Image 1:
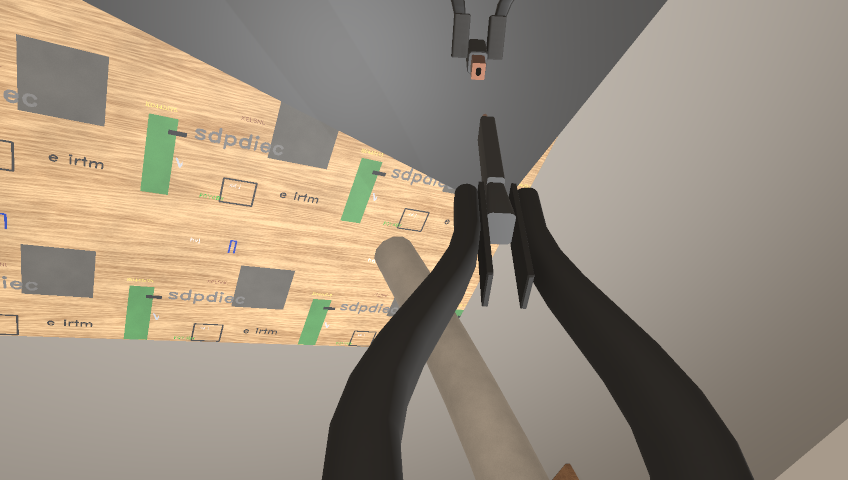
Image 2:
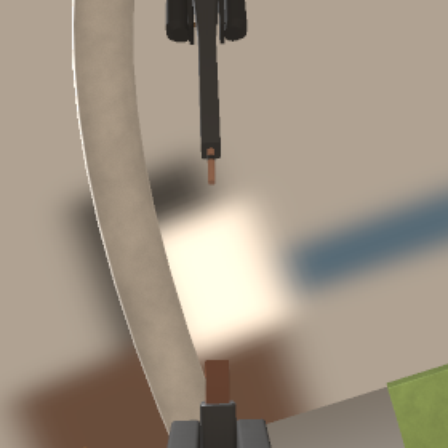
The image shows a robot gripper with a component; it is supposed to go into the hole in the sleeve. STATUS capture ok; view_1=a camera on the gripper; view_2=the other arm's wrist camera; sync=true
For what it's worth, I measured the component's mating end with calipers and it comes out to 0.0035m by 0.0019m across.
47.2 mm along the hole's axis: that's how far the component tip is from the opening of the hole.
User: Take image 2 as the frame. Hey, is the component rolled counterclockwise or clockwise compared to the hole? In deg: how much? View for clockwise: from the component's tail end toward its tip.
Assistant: Hard to tell from this view: somewhere between 20° clockwise and 11° counterclockwise. A closer look or another angle would help.
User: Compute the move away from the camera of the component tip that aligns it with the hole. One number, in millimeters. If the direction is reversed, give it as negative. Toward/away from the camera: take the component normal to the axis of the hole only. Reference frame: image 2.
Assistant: 0.0
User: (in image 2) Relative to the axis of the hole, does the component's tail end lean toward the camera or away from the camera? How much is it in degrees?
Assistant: 0°
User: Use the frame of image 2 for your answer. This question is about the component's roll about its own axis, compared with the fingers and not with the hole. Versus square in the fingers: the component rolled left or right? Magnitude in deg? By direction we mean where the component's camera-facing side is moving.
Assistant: Hard to tell from this view: somewhere between 16° left and 14° right. A closer look or another angle would help.
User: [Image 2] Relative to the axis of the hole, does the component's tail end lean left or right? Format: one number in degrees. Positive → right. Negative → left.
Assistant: 0
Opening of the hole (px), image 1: x=478, y=71
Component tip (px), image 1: x=484, y=117
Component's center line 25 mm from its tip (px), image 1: x=488, y=150
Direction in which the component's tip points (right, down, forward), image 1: [0.04, -0.62, 0.78]
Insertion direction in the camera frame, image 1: [0.04, -0.62, 0.78]
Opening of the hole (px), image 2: x=216, y=360
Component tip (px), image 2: x=211, y=182
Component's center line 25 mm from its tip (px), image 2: x=209, y=104
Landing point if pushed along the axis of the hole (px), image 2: x=216, y=360
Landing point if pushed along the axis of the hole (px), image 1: x=478, y=71
